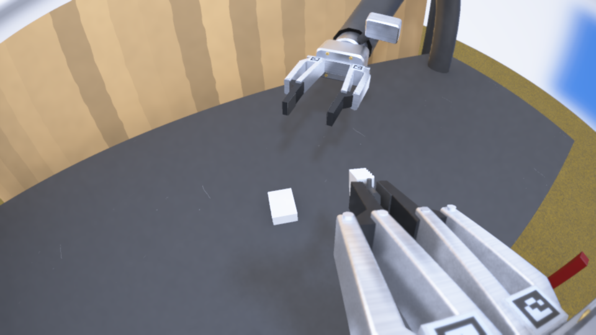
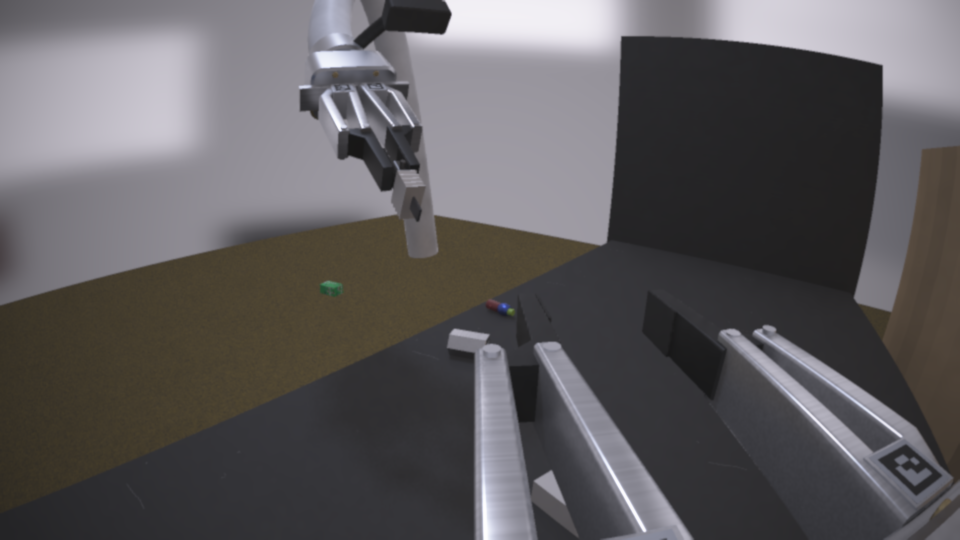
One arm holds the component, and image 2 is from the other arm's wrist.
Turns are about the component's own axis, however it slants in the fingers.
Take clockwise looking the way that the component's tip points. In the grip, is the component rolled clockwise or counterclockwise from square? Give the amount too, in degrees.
counterclockwise, 4°
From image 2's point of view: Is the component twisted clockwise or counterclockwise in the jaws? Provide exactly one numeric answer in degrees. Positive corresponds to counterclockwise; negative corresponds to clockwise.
-4
